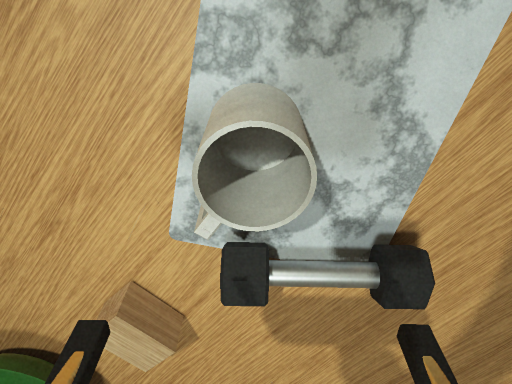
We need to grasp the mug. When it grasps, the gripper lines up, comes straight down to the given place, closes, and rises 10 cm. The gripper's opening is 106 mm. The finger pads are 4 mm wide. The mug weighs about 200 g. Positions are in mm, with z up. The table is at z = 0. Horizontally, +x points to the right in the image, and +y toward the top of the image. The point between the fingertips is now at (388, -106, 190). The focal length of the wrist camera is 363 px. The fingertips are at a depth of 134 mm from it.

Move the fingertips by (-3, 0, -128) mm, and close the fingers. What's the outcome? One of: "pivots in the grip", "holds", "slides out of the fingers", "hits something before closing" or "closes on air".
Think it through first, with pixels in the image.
Open fingertips: (173, 168) and (330, 170)
Their height above the table: 61 mm
Way in: clear.
The fingers overlap it by 25 mm from their tips.
Width at the pads: 74 mm
Once gripped, the pads press on it head-on.
Weight: about 200 g
Center of mass: (250, 154), 10 mm horizontally from the middle of where it's gripped
The pads can hold that.
Answer: holds
